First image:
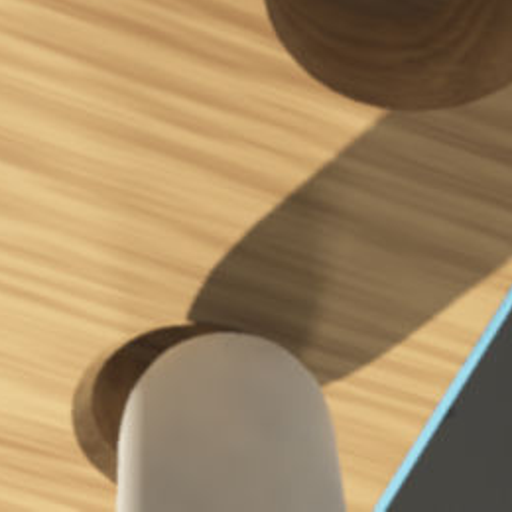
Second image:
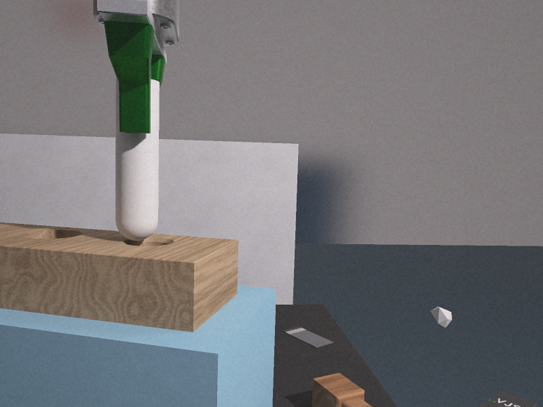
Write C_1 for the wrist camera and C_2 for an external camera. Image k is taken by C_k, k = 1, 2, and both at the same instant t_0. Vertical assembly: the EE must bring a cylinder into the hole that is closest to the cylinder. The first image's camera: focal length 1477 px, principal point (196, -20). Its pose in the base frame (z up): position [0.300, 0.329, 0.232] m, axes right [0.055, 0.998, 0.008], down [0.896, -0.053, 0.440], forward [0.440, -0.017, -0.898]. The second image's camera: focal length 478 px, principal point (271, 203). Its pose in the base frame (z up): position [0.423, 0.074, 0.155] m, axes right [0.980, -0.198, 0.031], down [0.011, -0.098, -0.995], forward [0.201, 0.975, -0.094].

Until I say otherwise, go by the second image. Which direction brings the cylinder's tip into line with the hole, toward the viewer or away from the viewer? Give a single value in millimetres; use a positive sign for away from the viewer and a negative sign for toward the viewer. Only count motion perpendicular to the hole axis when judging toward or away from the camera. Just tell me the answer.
-4.2
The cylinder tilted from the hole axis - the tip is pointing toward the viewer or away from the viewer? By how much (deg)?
toward, 1°
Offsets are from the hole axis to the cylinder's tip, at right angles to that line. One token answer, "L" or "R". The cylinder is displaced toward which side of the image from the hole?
L
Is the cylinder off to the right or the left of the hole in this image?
The left
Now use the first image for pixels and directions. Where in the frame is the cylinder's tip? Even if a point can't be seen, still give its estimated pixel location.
(223, 370)
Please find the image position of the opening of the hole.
(190, 415)
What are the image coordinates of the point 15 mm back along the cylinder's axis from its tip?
(229, 477)
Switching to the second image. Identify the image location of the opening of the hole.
(148, 241)
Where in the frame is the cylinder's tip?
(136, 240)
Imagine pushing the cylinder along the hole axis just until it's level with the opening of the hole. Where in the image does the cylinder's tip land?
(136, 240)
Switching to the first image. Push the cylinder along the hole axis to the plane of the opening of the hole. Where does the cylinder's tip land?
(223, 369)
